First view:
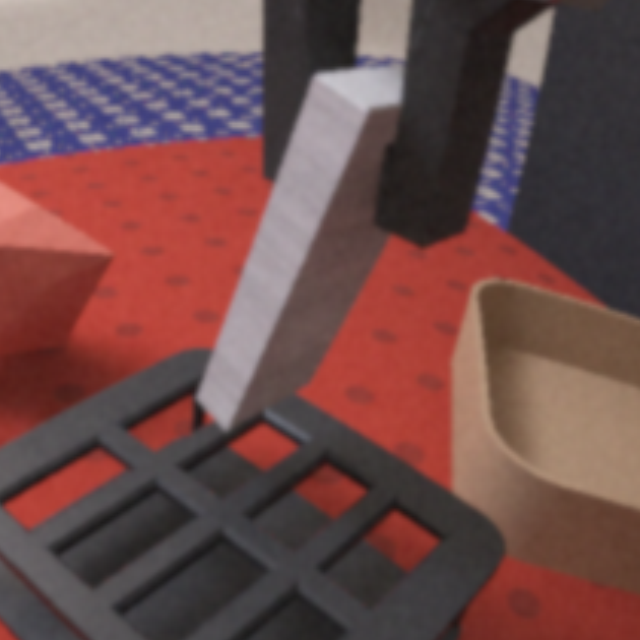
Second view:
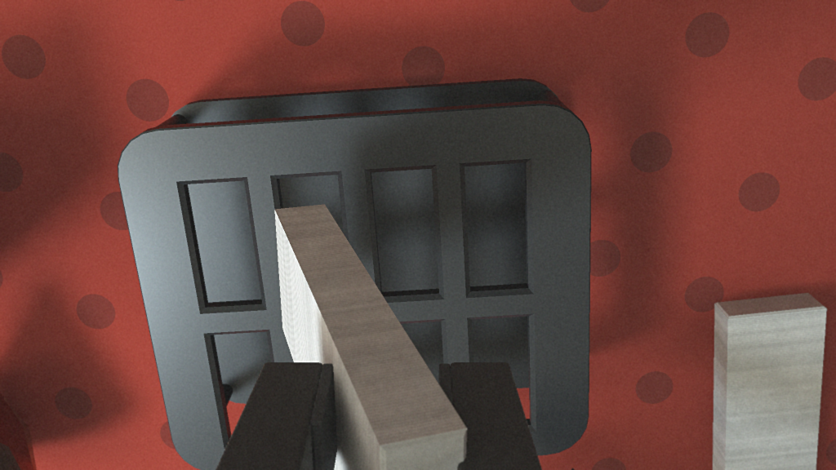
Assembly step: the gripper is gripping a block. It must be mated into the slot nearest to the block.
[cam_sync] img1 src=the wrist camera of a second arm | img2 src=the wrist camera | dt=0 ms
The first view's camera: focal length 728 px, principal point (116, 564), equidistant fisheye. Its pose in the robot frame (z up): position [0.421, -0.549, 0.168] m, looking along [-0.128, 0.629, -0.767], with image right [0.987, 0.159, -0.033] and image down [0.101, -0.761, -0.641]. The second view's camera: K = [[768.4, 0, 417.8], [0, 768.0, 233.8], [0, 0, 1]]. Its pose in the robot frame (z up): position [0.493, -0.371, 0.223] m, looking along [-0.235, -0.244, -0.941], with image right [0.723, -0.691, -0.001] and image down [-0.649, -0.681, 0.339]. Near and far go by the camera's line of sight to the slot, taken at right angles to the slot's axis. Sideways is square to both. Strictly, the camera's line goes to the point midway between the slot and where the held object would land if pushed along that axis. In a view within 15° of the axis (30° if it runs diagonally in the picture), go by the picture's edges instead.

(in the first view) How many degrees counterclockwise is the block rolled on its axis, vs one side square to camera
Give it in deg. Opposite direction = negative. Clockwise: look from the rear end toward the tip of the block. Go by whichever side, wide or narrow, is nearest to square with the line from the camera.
-28.3
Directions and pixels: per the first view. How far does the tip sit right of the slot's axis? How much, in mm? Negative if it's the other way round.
1
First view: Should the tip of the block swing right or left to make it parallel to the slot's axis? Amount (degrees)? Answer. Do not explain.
12.3° right
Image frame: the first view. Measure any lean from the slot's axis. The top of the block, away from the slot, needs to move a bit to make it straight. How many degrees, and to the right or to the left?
12.3° to the left
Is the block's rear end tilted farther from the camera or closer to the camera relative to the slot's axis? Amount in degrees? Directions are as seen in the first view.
13.5° closer
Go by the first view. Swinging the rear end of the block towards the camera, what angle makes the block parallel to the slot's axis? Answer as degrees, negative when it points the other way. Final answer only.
-13.5
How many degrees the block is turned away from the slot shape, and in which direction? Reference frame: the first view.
3.8° clockwise
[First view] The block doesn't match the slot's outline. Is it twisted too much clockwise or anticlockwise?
clockwise
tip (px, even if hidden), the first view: (254, 392)
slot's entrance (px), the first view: (245, 451)
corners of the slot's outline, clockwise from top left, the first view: (180, 465), (264, 412), (306, 438), (223, 495)
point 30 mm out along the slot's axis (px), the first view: (256, 357)
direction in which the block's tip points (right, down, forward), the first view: [-0.13, 0.41, 0.90]
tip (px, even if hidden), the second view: (302, 266)
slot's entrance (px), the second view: (314, 242)
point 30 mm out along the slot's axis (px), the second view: (296, 290)
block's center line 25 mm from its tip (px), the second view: (324, 315)
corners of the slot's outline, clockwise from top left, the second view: (275, 180), (337, 176), (350, 300), (292, 304)
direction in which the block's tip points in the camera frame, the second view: [-0.31, -0.35, 0.88]
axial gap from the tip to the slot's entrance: 19 mm
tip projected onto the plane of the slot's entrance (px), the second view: (313, 238)
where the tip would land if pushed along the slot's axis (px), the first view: (248, 449)
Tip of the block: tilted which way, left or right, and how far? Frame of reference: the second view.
17.5° to the left
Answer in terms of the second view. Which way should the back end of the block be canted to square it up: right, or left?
It should be canted left.
